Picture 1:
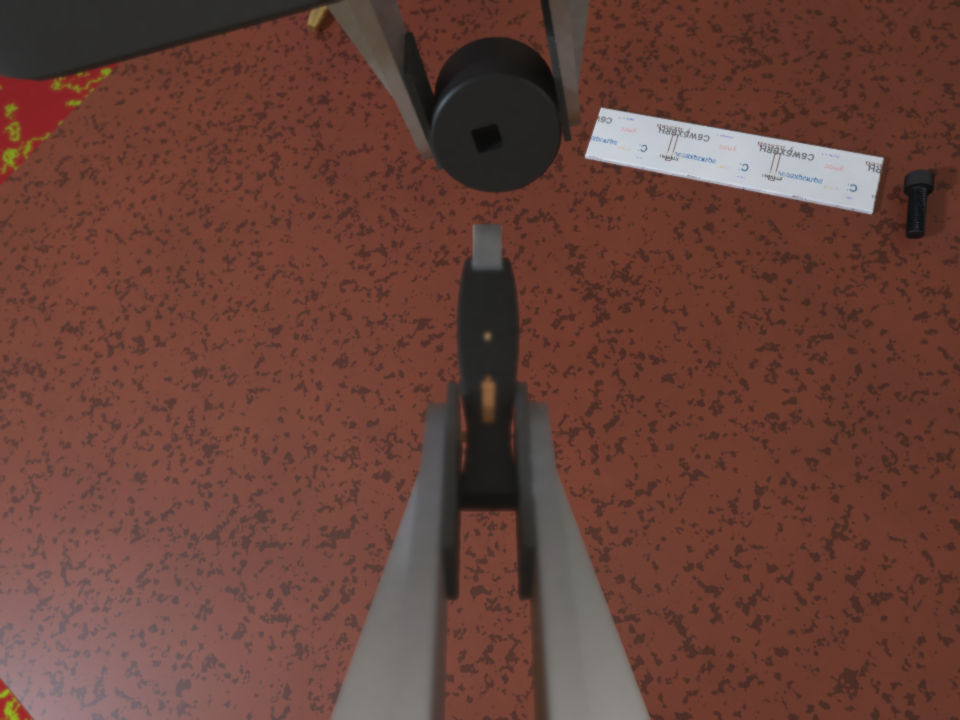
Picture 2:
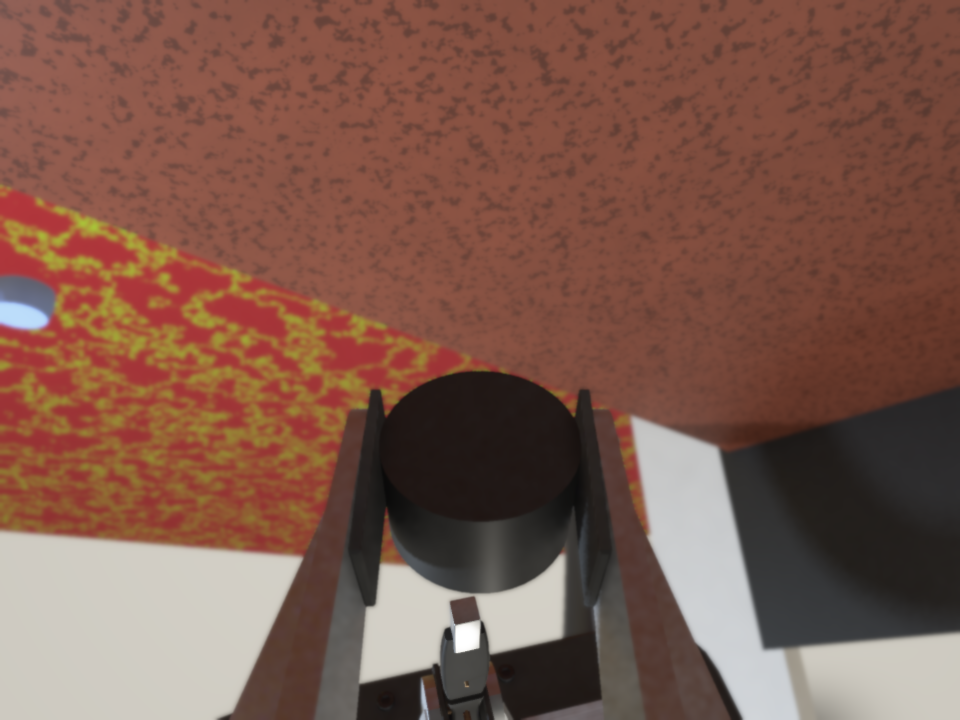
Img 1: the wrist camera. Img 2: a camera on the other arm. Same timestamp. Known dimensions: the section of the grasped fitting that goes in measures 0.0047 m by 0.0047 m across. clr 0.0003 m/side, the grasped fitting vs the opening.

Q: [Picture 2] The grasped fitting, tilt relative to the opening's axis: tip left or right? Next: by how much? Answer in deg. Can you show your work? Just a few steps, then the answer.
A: Tip at [464, 609]
30 mm back along its center line: [464, 683]
If it were straight, that would be at [465, 687]
The difference has a component of 1.3 px left
At about 5.0 px/mm, that's 1.3 / 5.0 = 0.3 mm
Its tail end leans asin(0.3 / 30) = 1° that way, so its tip points right
So: 1° right
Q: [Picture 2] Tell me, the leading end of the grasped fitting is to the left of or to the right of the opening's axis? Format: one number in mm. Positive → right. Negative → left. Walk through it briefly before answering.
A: Tip at [464, 609], opening at [467, 516]
Gap along the axis ≈ 28.3 mm
Pushed straight in, it lands at [463, 508]
Its miss has a component of 4.0 px left
Scale that way ≈ 6.98 px/mm
Offset = 4.0 / 6.98 = 0.6 mm
So: -0.6
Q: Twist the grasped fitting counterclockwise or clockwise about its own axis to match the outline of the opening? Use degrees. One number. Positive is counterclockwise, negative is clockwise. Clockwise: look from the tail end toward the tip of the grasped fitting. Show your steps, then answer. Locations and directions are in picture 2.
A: Across its tip, its midline runs from [451, 612] to [478, 607]
Matched to the opening, that would run from [451, 609] to [478, 610]
So it's rolled about 17° clockwise
So: 17
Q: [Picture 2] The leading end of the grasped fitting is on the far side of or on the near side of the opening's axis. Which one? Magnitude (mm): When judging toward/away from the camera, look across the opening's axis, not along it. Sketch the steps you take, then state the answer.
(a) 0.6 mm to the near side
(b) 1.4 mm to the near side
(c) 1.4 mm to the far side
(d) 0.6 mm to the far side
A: Picture 2: tip at [464, 609], opening at [467, 516]
Picture 1: tip at [487, 234], opening at [487, 138]
Let g be the gap along the axis, d the offset away from picture 2's camera, and s the offset to the right in picture 2
s ≈ -0.6 mm
In picture 2 it looks 15.6 mm out along the axis: 0.59 g - 0.81 d = 15.6
In picture 1 it looks 15.7 mm out along the axis: 0.51 g + 0.84 d - 0.17 s = 15.7
Solving: g = 28.3 mm, d = 1.4 mm
So: c
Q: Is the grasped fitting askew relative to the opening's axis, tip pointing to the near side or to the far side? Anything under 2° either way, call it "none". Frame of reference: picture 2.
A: none
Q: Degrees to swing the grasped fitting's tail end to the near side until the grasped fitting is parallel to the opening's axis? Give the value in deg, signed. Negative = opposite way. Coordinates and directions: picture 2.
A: 1
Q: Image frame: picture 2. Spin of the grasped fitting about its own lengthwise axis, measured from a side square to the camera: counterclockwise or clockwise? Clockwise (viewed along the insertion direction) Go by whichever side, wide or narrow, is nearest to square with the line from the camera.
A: Clockwise
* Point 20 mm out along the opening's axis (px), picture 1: [488, 198]
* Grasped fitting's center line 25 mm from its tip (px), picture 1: [488, 343]
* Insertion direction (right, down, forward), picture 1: [0.00, -0.75, 0.66]
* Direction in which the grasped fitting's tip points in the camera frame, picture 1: [0.00, -0.76, 0.64]
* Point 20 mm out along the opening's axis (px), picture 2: [468, 591]
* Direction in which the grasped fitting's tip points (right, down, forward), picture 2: [0.02, -0.74, -0.68]
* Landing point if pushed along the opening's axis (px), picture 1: [486, 145]
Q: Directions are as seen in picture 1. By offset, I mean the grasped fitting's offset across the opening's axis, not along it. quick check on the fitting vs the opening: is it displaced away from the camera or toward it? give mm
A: away from the camera, 1.4 mm
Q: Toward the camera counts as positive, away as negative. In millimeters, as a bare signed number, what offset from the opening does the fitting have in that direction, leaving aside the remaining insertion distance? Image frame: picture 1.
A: -1.4
